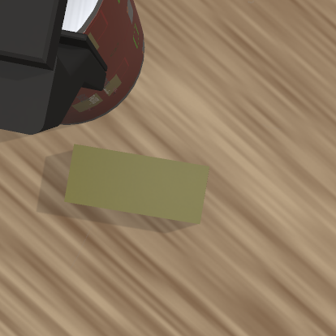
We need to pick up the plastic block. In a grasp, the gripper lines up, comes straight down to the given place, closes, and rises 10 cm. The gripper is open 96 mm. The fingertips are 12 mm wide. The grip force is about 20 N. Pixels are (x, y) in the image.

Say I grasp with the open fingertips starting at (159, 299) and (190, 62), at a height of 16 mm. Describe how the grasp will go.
It's held firmly, and lifts cleanly.
